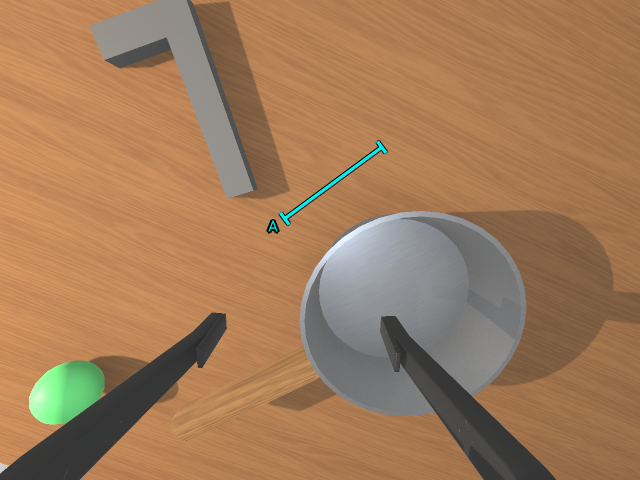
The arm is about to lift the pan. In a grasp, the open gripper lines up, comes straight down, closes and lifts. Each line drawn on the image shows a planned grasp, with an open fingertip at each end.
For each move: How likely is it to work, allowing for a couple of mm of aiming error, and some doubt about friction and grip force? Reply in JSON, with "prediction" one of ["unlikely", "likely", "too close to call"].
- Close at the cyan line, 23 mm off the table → {"prediction": "unlikely"}
